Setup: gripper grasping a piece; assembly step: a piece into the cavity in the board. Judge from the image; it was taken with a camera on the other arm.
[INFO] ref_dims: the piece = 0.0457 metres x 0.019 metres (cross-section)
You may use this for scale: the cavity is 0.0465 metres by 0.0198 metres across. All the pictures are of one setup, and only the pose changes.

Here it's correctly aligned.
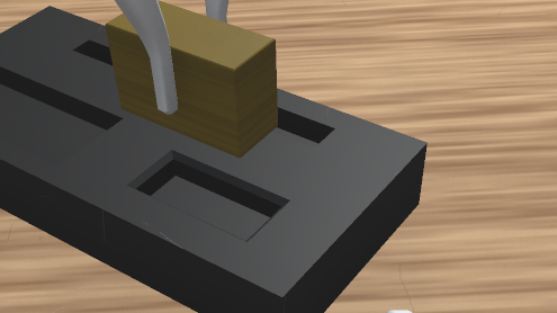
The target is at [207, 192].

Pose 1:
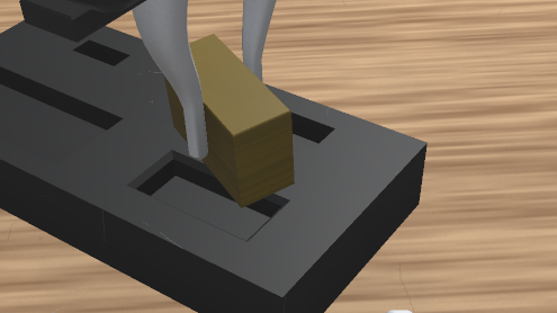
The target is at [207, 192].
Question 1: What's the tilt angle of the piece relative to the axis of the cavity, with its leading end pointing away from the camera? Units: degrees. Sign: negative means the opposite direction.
5
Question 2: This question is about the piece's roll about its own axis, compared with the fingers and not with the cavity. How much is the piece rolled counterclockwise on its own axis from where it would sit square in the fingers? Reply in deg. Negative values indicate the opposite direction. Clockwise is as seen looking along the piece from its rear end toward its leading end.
-24
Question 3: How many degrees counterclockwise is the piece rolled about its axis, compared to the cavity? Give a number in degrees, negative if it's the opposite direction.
-24
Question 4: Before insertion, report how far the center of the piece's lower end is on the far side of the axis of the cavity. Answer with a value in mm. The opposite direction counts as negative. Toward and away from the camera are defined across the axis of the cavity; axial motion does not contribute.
3
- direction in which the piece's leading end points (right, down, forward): [0.05, 0.61, 0.79]
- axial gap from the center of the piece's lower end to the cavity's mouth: 12 mm

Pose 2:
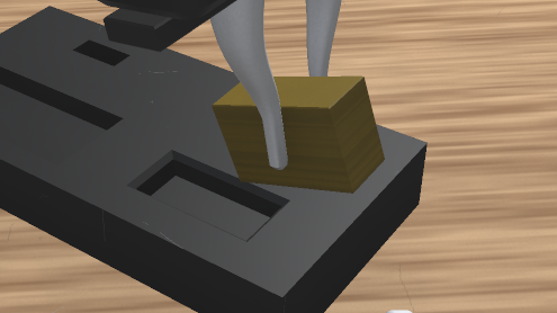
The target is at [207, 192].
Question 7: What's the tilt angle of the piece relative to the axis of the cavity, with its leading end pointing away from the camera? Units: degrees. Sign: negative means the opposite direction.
-11
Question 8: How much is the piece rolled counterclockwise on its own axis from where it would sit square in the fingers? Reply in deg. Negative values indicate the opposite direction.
0
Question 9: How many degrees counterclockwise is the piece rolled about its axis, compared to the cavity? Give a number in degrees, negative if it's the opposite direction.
0
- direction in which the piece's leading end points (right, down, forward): [0.30, 0.76, 0.58]
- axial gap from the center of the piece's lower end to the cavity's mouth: 7 mm

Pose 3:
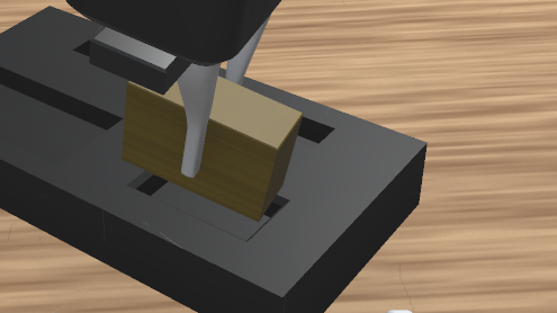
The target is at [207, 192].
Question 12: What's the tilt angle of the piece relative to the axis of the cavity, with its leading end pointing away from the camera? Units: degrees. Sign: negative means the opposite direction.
6
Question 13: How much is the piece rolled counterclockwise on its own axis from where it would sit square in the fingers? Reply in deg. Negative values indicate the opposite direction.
-1
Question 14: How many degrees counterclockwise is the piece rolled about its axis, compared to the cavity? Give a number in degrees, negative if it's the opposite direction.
12
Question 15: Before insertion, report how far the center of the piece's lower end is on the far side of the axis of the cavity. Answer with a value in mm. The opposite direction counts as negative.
-12
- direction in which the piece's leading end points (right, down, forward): [-0.20, 0.61, 0.77]
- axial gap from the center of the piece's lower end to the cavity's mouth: 17 mm

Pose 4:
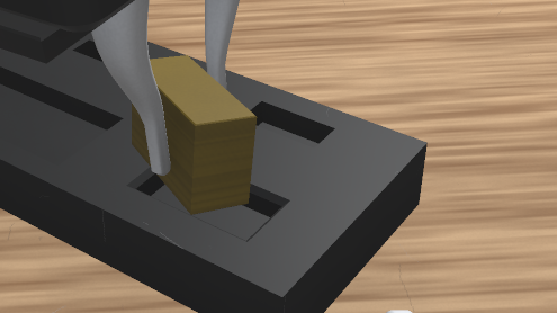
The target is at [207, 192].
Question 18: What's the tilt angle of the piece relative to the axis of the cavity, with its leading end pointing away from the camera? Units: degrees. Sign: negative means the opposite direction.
-8
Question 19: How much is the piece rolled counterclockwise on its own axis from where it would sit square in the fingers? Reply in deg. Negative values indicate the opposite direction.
-31
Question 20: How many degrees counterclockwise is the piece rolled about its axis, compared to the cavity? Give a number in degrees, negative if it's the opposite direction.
-26
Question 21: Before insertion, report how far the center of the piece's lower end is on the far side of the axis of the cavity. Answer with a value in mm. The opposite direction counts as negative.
-5
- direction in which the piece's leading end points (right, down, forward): [-0.10, 0.78, 0.61]
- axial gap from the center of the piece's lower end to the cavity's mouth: 13 mm

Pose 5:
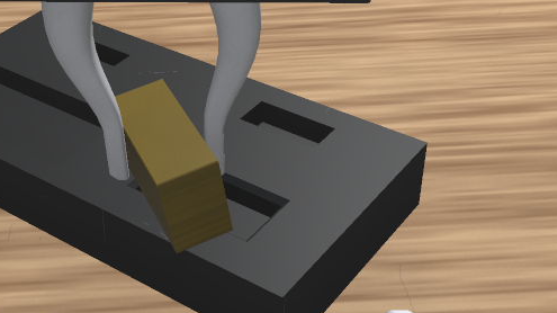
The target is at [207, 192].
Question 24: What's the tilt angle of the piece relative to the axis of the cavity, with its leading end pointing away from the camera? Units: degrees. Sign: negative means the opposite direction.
3
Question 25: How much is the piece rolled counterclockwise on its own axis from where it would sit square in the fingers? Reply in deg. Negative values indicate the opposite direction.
24
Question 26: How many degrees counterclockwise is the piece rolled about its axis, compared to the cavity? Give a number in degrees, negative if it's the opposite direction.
-30
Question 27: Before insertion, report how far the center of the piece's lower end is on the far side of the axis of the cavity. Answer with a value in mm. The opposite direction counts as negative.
-4
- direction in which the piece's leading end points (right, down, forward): [0.11, 0.62, 0.78]
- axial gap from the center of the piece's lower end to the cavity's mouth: 2 mm

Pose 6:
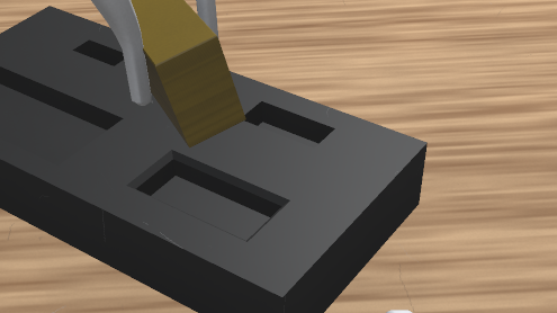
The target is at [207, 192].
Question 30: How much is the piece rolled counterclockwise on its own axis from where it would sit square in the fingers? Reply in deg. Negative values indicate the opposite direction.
-31
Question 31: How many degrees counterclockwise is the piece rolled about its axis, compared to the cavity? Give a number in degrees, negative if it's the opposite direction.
-30
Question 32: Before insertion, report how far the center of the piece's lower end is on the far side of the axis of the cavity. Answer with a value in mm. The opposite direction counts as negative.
12
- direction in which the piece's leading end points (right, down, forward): [0.25, 0.64, 0.73]
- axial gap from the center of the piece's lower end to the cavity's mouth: 28 mm

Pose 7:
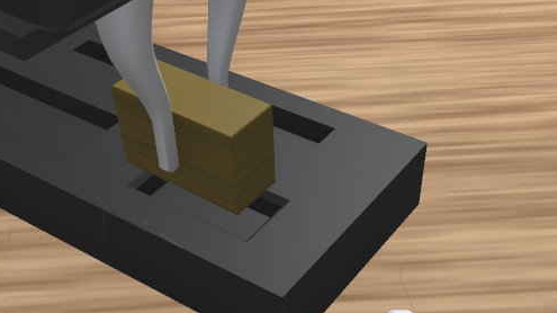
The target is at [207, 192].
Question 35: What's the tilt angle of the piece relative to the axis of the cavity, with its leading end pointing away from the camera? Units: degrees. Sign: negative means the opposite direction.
0
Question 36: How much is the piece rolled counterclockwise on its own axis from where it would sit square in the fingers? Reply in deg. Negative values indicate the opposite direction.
0
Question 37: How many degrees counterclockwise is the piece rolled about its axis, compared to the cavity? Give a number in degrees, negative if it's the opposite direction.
-2
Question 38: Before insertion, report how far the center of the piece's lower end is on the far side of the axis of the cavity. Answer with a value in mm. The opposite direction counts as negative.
-3
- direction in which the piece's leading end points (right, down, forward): [0.03, 0.67, 0.74]
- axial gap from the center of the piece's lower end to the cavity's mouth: 11 mm
